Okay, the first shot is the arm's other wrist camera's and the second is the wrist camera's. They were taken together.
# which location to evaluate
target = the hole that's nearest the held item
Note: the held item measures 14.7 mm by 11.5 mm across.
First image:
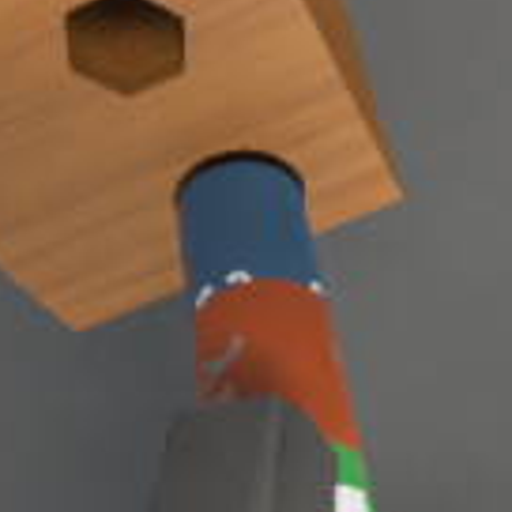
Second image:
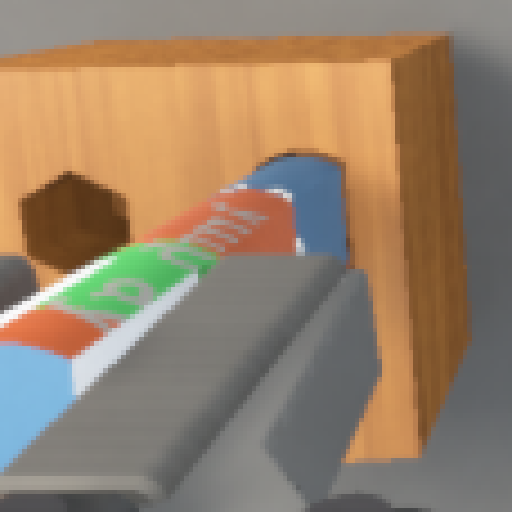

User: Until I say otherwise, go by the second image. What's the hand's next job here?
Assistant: It's lined up and straight, so slide it straight in.
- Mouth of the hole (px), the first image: [240, 199]
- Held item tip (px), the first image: [241, 211]
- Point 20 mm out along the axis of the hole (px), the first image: [264, 335]
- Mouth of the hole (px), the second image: [307, 217]
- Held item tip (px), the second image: [304, 223]
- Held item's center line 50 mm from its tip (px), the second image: [82, 402]
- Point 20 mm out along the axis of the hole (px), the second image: [245, 268]
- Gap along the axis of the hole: 2 mm
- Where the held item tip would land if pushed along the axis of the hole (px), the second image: [308, 219]
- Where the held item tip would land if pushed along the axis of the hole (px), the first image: [239, 201]

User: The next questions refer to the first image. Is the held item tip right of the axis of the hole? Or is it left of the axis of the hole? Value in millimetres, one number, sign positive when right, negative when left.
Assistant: 0
